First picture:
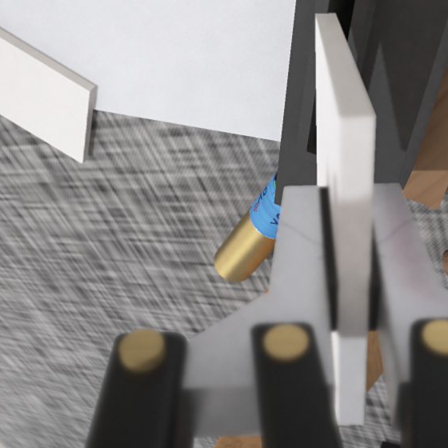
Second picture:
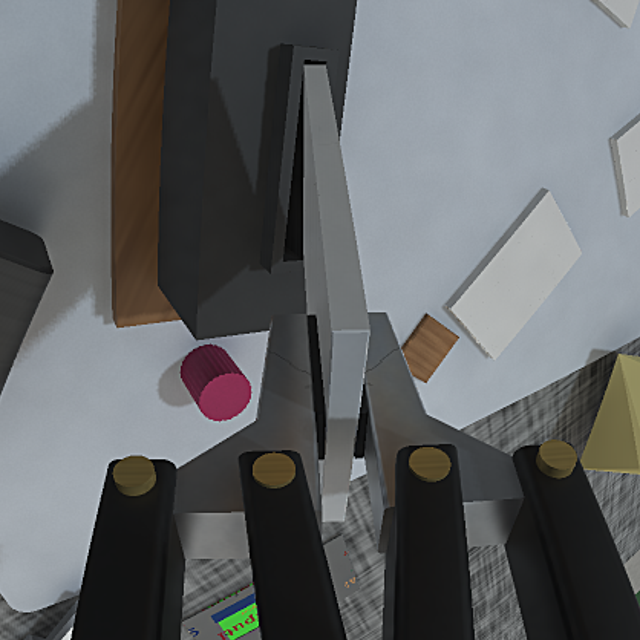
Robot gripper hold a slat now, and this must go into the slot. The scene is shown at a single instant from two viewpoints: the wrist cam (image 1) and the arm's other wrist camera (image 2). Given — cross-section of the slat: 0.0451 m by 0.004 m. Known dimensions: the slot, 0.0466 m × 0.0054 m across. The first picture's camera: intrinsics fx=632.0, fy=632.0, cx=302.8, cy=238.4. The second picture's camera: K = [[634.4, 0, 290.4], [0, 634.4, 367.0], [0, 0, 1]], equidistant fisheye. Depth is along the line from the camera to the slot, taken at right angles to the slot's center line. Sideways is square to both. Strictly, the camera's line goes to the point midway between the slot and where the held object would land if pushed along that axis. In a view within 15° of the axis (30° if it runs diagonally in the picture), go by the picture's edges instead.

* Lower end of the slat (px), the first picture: (325, 123)
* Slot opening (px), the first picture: (329, 78)
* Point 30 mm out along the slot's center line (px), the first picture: (272, 156)
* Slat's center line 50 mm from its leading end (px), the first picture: (344, 234)
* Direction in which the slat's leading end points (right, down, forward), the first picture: [-0.02, -0.48, 0.88]
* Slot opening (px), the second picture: (304, 163)
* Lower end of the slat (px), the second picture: (313, 166)
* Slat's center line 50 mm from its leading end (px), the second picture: (331, 357)
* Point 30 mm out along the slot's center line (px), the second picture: (378, 201)
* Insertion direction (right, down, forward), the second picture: [-0.44, -0.49, 0.75]
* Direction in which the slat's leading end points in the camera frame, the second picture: [-0.03, -0.78, 0.63]
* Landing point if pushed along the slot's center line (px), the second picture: (286, 153)
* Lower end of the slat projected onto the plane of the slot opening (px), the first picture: (346, 93)

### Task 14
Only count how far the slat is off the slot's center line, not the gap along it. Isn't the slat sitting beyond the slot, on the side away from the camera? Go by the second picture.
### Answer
No

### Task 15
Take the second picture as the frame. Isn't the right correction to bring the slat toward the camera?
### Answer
No

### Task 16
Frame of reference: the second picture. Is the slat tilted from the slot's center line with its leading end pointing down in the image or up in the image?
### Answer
Up

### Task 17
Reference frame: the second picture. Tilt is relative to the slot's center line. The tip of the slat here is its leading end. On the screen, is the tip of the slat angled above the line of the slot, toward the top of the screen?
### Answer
Yes

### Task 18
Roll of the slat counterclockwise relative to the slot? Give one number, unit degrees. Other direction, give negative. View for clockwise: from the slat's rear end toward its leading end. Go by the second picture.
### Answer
12

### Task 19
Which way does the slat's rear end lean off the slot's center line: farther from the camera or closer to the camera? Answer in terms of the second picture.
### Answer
Closer

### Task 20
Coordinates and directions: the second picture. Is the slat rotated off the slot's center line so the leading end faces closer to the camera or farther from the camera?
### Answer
Farther

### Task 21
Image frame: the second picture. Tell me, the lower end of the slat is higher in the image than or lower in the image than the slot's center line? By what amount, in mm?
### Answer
0 mm
